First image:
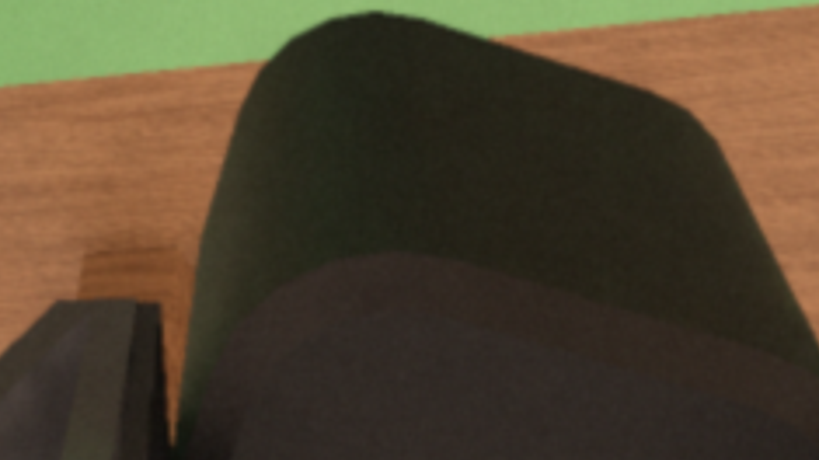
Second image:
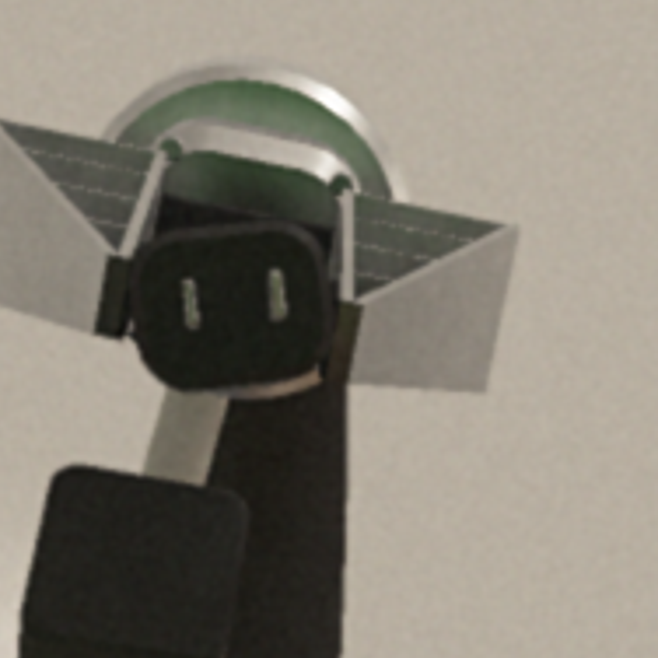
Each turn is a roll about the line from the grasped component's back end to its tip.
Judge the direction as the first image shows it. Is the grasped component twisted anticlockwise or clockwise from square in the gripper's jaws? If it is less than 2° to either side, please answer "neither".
Clockwise
